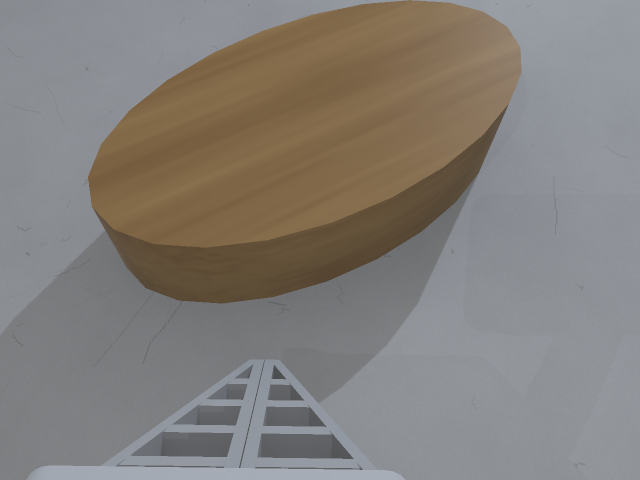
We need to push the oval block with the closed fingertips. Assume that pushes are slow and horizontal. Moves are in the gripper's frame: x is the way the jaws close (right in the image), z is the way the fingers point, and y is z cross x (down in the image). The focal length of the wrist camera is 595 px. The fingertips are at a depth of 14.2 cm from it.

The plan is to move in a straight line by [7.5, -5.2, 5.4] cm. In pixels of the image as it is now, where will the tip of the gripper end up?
[525, 132]

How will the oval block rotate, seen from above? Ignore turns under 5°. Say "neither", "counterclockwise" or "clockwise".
neither
